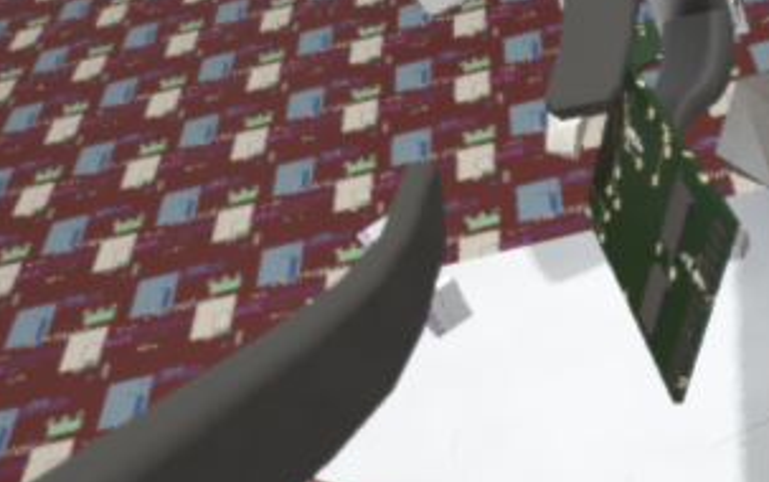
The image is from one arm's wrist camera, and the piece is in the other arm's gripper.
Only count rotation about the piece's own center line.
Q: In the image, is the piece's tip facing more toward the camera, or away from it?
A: Toward
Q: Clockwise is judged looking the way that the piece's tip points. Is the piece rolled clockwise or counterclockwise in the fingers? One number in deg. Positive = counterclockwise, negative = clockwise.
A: +32
